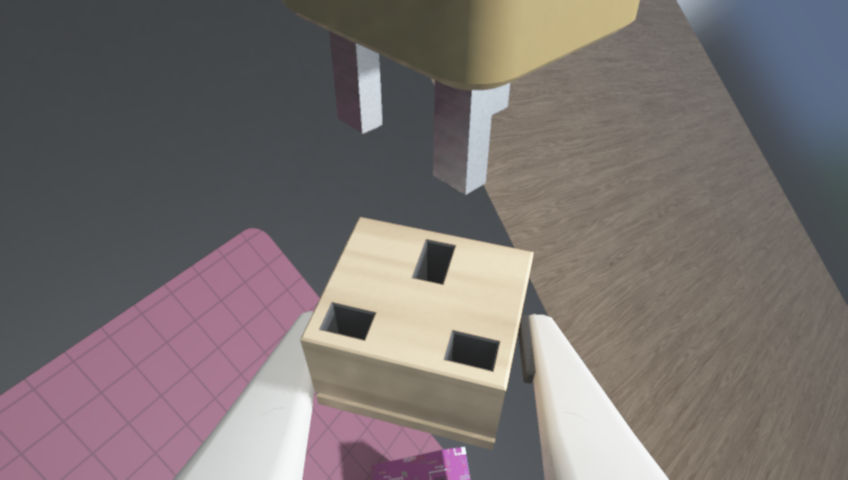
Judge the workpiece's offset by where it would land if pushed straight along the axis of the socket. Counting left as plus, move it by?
3.9 mm
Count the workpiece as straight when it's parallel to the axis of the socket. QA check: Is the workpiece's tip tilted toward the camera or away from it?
The tip is tilted 7° toward the camera.
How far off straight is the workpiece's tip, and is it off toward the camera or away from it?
7°, toward the camera
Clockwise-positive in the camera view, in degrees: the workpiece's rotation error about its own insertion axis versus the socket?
31°
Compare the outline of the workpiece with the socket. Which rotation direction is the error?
Clockwise
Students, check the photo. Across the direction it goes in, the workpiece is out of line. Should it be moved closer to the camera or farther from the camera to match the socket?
Closer
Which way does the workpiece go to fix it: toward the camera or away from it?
Toward the camera, 11.8 mm.
